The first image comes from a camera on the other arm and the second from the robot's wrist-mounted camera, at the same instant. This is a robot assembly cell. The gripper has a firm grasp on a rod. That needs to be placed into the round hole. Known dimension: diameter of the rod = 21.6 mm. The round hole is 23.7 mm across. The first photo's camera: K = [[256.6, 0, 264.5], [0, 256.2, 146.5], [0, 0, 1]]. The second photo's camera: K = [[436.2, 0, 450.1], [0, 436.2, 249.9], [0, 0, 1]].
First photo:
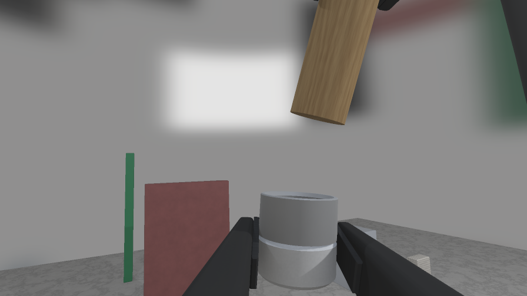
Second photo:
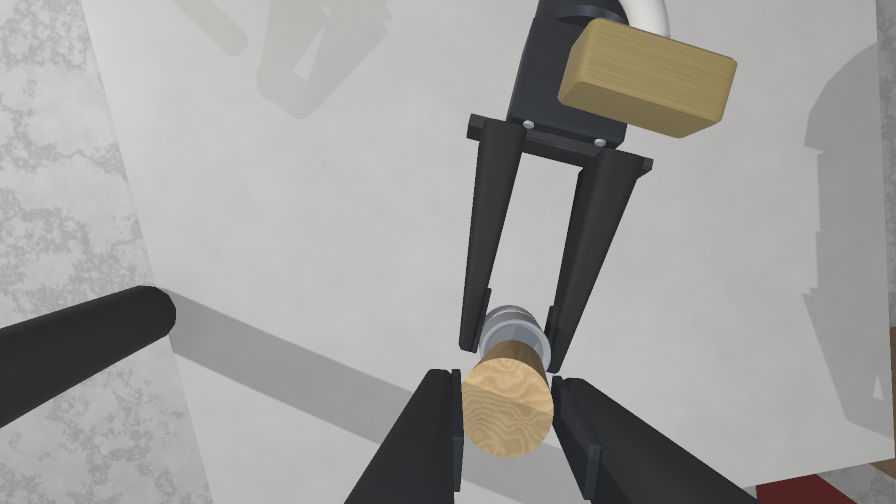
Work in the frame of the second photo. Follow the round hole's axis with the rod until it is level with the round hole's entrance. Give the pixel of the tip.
[505, 344]
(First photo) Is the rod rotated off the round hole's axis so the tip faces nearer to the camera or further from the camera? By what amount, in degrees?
further, 8°
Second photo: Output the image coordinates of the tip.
[512, 371]
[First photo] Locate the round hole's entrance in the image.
[298, 194]
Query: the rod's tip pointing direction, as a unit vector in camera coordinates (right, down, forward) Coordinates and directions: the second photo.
[0.17, 0.13, 0.98]
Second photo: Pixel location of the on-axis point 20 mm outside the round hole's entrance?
[521, 372]
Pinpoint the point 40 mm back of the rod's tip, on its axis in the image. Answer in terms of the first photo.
[344, 15]
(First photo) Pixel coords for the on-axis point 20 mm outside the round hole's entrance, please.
[300, 144]
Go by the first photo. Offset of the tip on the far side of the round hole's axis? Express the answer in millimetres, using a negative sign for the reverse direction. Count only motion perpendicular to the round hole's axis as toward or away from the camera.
-1.8
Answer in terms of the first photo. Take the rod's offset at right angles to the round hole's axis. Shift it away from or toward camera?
Away
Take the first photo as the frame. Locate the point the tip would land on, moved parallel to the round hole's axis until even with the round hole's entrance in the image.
[313, 196]
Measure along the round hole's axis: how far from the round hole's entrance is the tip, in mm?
30.2 mm
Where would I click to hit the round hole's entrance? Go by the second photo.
[515, 354]
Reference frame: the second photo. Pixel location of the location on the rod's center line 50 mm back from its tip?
[505, 401]
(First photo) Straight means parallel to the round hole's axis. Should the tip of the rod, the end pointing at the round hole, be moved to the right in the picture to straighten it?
Yes
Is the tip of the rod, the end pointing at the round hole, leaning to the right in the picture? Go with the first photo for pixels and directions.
No
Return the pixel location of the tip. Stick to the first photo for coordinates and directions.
[316, 118]
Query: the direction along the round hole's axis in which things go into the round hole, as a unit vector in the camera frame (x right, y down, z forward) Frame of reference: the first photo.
[-0.06, 0.99, -0.09]
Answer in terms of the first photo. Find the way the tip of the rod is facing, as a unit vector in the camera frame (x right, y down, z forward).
[-0.24, 0.97, 0.08]
